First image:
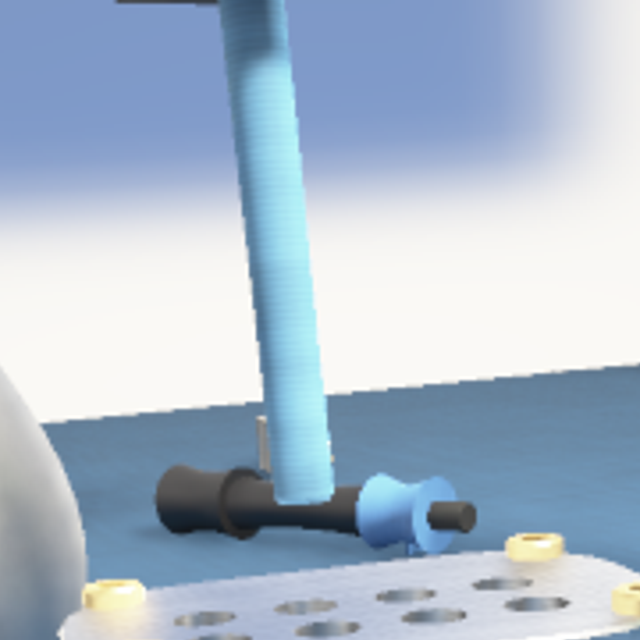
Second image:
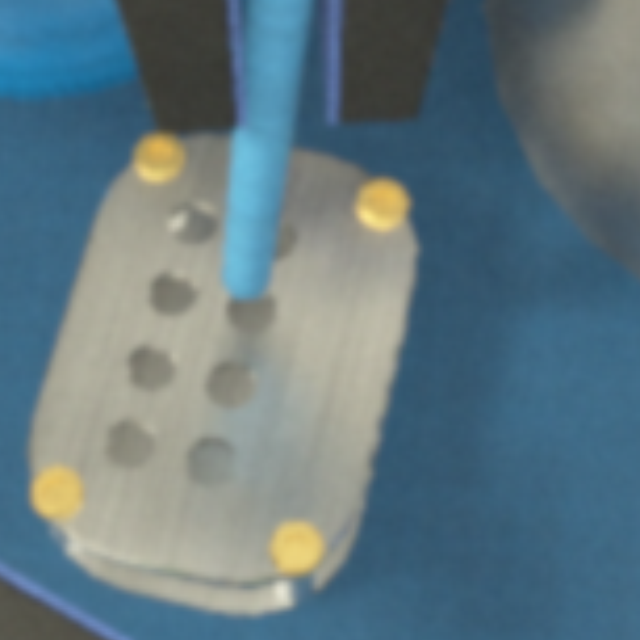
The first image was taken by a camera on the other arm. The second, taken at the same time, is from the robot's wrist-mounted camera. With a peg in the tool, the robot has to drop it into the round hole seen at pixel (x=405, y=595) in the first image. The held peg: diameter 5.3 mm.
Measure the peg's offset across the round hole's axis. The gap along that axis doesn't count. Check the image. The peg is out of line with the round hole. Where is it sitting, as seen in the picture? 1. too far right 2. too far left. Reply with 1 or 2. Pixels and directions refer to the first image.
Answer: 2

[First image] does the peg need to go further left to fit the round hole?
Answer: no

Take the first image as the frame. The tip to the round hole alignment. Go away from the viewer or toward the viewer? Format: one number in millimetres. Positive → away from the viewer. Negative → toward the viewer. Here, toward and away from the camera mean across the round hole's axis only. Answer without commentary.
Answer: 2.2

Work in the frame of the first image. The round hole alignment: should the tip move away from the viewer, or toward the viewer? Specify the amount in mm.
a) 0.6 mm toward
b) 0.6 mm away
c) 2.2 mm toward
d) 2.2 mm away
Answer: d

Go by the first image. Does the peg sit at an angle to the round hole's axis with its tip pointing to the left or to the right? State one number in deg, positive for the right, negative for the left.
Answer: 2

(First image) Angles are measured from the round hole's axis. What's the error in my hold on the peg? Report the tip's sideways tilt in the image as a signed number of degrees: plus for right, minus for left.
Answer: 2°

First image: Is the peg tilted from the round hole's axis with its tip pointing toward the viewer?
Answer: yes

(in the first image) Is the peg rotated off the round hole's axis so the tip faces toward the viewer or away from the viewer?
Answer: toward
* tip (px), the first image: [305, 502]
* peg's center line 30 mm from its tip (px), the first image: [265, 133]
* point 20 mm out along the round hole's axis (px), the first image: [392, 369]
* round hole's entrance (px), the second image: [231, 384]
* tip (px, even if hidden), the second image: [246, 279]
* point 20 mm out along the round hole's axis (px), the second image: [225, 311]
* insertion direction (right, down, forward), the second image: [0.00, 0.22, 0.98]
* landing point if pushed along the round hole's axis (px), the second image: [248, 314]
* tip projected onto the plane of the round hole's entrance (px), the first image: [313, 606]
